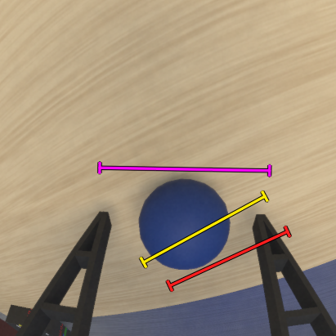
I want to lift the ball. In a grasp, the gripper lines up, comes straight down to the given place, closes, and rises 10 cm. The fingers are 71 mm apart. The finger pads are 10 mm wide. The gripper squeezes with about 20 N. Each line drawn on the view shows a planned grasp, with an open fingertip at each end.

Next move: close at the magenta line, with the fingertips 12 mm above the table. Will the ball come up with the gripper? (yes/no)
no
